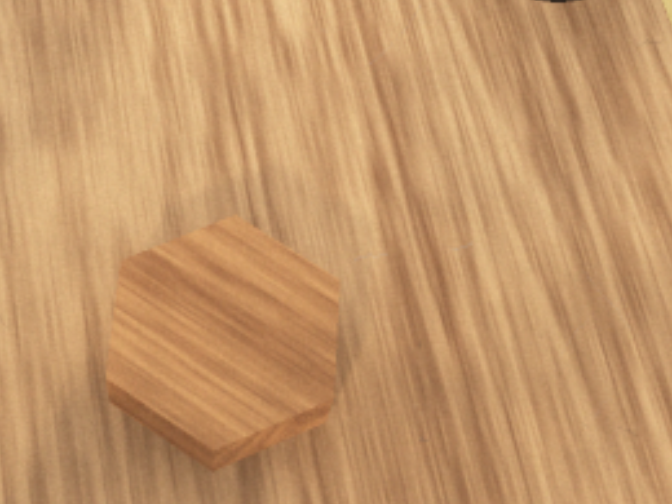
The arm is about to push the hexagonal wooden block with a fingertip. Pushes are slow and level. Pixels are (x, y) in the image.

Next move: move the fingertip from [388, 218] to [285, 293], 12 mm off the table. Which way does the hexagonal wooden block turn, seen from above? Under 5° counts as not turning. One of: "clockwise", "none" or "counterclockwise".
none
